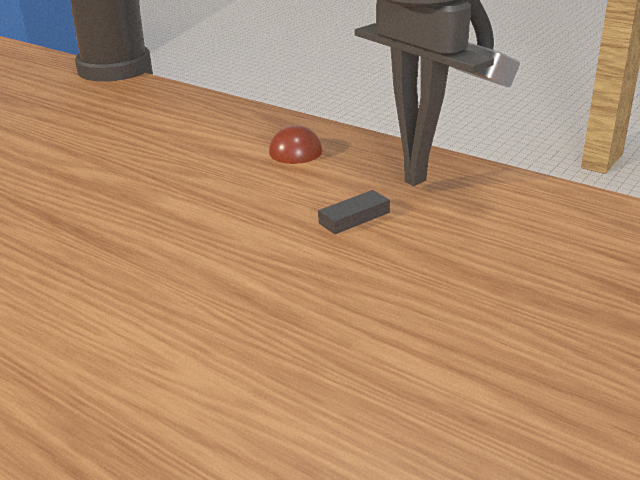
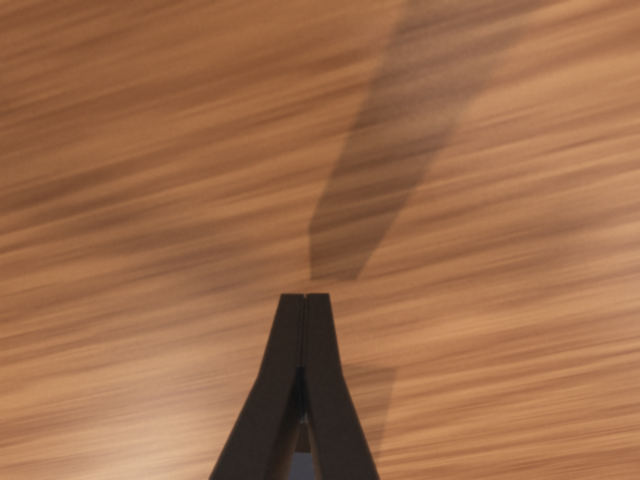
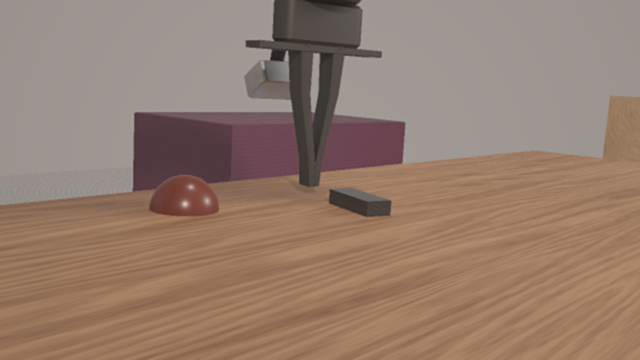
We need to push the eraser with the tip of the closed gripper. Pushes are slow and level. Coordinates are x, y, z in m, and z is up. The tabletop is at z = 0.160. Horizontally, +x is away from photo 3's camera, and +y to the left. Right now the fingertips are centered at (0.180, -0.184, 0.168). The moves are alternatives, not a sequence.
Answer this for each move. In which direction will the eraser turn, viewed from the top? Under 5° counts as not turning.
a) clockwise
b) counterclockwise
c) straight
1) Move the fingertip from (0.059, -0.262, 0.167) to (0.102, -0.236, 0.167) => c
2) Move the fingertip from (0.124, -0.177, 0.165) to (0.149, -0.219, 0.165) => a
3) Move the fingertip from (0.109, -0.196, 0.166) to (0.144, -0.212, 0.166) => a
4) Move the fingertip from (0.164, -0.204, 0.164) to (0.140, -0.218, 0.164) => c
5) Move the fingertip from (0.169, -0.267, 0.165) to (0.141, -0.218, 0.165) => b
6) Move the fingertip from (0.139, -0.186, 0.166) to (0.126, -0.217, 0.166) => a
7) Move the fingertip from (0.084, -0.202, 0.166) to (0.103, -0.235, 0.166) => b
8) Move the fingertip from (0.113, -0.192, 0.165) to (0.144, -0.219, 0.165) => a
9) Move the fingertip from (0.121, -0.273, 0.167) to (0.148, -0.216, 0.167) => b
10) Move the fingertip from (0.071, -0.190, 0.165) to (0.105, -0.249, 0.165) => b
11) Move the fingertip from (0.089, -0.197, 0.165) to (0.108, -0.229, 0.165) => b
